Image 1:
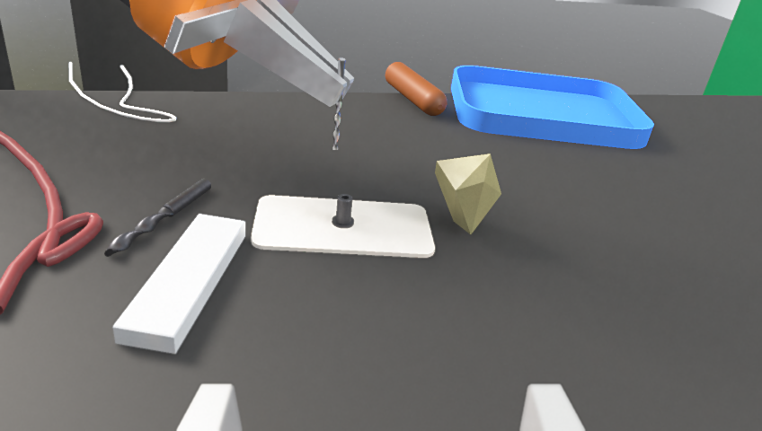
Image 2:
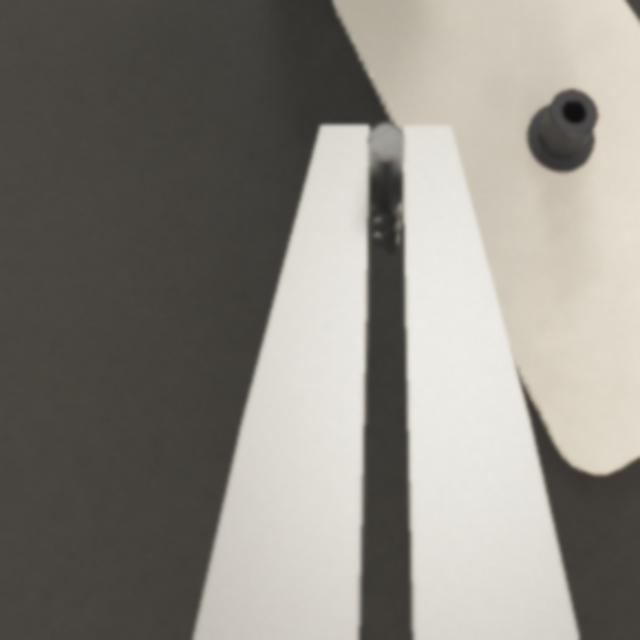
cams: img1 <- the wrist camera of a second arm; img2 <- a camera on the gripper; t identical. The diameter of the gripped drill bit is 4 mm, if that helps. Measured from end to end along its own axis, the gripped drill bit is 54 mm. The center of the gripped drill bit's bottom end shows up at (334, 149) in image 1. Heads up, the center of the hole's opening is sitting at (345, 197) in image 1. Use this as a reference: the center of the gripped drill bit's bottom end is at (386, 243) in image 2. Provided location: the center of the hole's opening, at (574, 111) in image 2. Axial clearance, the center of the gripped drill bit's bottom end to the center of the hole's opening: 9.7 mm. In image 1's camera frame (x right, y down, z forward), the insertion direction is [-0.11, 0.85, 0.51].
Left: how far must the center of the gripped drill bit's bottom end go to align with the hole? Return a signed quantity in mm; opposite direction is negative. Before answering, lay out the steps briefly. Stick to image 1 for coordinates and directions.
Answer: Leading end at (334, 149), hole at (345, 197)
Gap along the axis ≈ 9.7 mm
Pushed straight in, it lands at (333, 164)
Its miss has a component of 14.1 px left
Scale that way ≈ 1.77 px/mm
Offset = 14.1 / 1.77 = 8.0 mm
=> -8.0

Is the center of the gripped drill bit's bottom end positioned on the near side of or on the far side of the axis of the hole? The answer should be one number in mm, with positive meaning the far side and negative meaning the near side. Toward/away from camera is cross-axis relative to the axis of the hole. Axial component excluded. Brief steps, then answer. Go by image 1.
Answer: Image 1: leading end at (334, 149), hole at (345, 197)
Image 2: leading end at (386, 243), hole at (574, 111)
Let g be the gap along the axis, d the offset away from image 1's camera, and s the offset to the right in image 1
s ≈ -8.0 mm
In image 1 it looks 27.3 mm out along the axis: 0.87 g + 0.49 d + 0.01 s = 27.3
In image 2 it looks -30.7 mm out along the axis: 0.35 g - 0.78 d + 0.53 s = -30.7
Solving: g = 9.9 mm, d = 38.4 mm
=> 38.4

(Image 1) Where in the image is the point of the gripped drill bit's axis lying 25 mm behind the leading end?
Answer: (338, 109)

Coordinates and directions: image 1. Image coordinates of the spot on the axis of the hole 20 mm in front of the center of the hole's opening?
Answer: (348, 164)

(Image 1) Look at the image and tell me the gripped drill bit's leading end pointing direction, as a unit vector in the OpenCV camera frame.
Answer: [-0.11, 0.85, 0.51]

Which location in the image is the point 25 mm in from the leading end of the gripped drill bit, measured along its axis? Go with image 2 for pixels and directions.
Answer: (386, 204)

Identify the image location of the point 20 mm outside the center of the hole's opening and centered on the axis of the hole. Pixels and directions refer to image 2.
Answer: (596, 71)

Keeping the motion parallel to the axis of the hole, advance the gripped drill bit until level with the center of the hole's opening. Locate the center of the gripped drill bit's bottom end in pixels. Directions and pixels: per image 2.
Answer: (386, 255)
